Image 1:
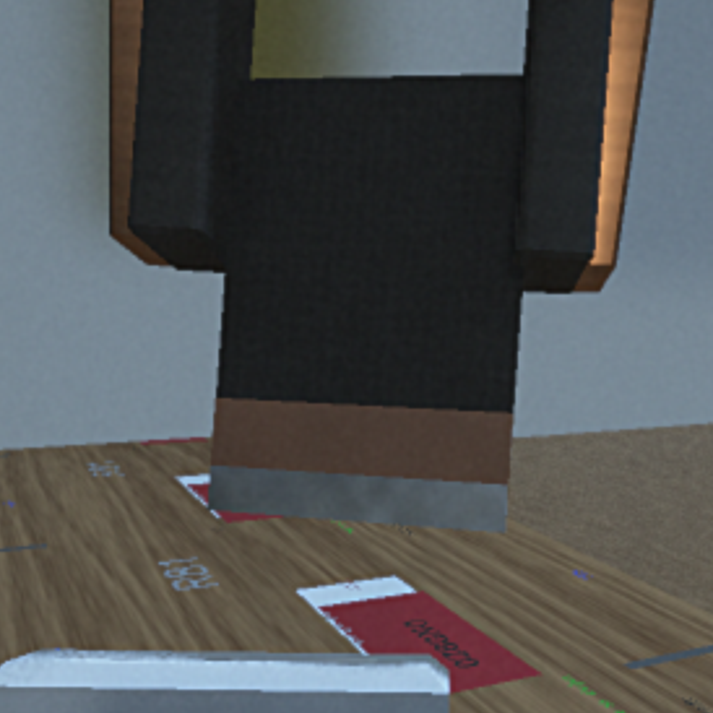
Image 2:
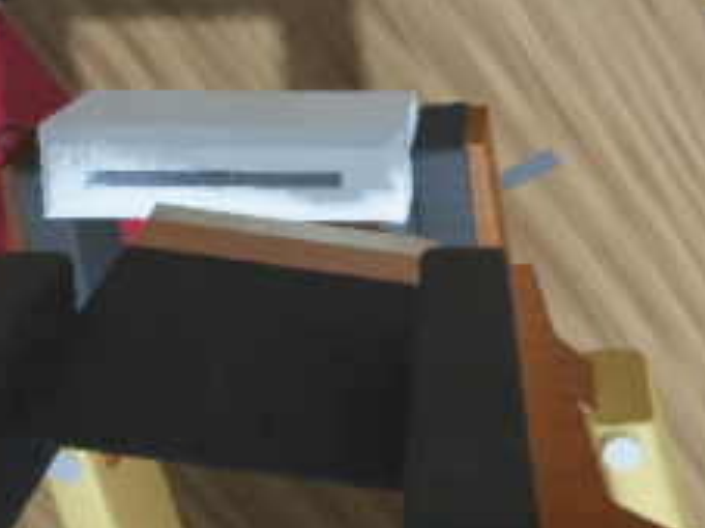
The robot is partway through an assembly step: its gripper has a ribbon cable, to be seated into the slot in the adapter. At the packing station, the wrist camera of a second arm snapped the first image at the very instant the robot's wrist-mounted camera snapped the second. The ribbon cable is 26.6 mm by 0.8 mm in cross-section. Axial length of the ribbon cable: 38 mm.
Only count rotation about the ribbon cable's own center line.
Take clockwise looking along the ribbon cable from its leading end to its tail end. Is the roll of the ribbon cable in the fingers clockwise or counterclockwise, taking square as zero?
Counterclockwise

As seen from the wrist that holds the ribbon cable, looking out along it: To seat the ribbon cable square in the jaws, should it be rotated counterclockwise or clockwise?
Counterclockwise

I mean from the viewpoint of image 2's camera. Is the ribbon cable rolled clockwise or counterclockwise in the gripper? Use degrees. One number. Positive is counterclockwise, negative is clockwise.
-9
